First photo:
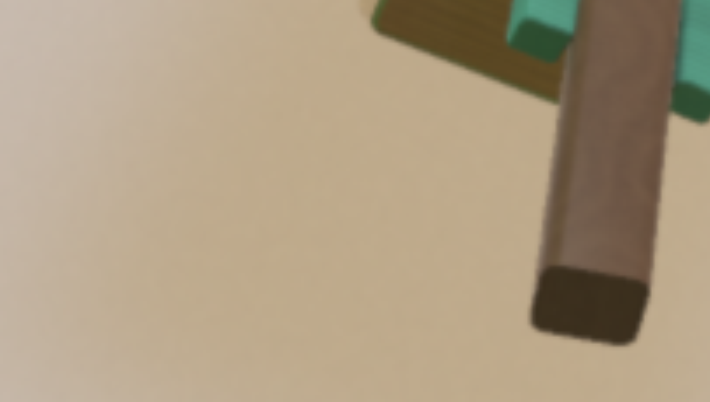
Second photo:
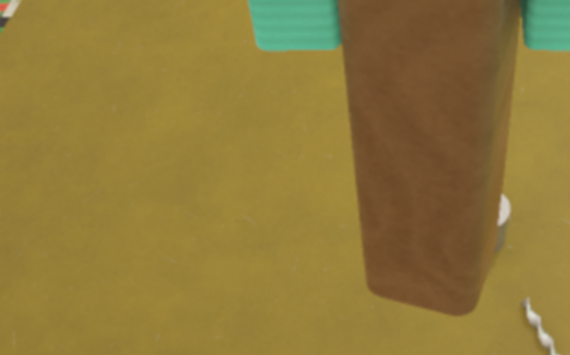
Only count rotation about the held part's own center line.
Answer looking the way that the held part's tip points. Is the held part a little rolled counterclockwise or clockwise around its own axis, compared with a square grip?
Clockwise
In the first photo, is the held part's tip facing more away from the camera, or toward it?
Toward
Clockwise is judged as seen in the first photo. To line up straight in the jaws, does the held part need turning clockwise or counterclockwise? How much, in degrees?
16.0° clockwise
